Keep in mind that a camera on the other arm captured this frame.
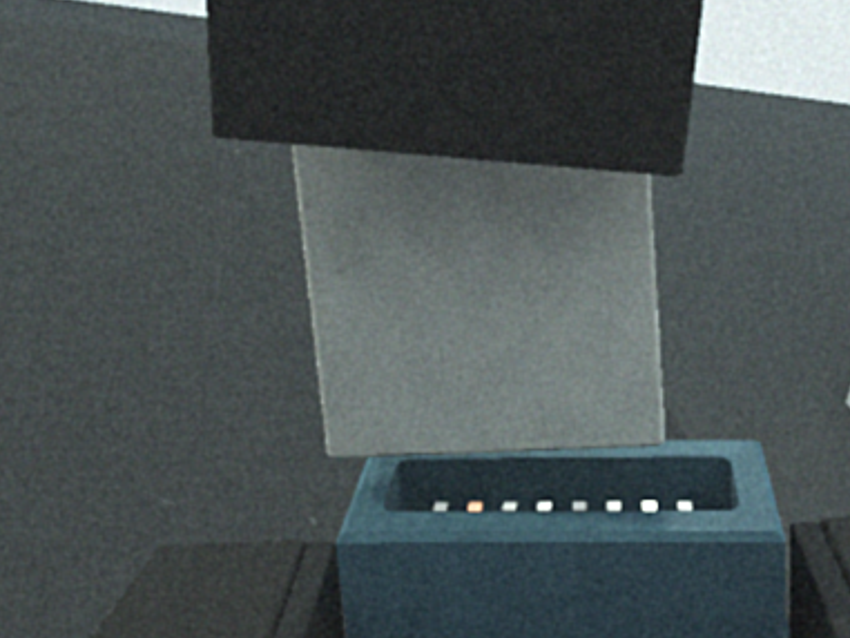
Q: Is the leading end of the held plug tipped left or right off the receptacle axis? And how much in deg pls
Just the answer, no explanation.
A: Right, 1°
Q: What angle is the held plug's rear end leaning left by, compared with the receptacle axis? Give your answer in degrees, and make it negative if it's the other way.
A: 1
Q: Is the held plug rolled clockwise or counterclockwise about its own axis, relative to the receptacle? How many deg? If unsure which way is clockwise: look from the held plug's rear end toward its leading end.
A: 0°
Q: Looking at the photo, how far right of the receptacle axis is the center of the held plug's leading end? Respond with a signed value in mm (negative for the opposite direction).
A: -3.4
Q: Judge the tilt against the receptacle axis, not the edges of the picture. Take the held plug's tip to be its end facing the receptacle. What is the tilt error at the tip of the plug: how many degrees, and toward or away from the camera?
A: 6° toward the camera
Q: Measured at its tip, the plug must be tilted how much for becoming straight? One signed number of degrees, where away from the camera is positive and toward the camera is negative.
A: +6°
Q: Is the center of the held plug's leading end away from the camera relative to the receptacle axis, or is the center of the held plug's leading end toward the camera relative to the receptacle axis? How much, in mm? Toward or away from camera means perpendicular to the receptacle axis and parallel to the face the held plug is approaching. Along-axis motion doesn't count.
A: Away, 1.6 mm
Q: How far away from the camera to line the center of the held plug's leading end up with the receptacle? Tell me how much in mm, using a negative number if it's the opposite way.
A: -1.6
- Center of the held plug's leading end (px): [498, 436]
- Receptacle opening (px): [560, 483]
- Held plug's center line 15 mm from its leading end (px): [476, 182]
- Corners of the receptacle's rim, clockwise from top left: [398, 458], [730, 456], [741, 511], [380, 512]
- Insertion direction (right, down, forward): [0.05, 0.96, 0.27]
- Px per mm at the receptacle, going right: 17.6
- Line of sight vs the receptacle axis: 56°
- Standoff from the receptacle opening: 2.3 mm
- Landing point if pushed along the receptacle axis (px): [500, 471]
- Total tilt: 6°
